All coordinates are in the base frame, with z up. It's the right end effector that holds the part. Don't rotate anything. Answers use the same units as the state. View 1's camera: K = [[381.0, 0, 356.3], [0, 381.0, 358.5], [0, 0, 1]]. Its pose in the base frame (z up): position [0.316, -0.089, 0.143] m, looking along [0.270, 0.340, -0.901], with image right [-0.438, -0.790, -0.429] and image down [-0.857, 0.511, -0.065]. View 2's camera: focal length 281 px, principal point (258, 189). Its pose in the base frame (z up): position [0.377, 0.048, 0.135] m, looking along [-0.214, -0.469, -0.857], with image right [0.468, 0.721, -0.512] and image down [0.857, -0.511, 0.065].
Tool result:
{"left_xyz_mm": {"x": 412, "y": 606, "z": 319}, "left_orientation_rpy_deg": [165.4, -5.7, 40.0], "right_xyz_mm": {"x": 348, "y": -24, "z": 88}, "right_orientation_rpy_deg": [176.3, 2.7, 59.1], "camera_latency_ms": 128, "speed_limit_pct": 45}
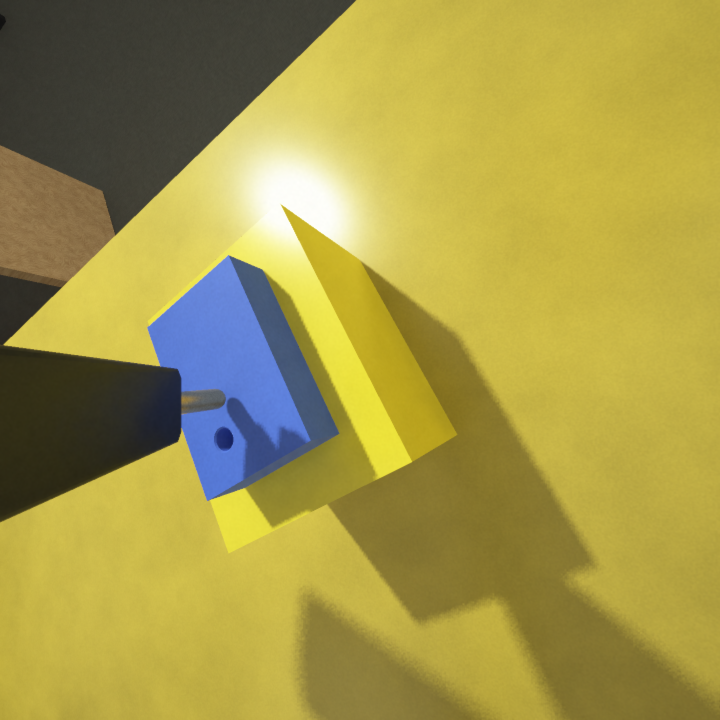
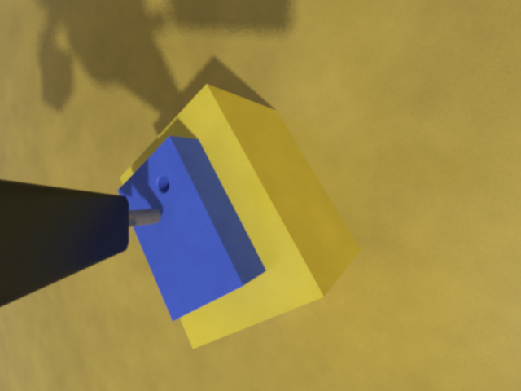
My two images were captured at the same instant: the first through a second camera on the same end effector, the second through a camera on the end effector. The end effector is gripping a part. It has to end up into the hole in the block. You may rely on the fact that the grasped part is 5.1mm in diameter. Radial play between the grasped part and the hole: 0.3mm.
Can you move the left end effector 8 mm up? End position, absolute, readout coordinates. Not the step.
{"x": 412, "y": 606, "z": 327}

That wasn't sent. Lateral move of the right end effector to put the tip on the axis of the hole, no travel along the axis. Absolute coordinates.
{"x": 339, "y": -18, "z": 88}
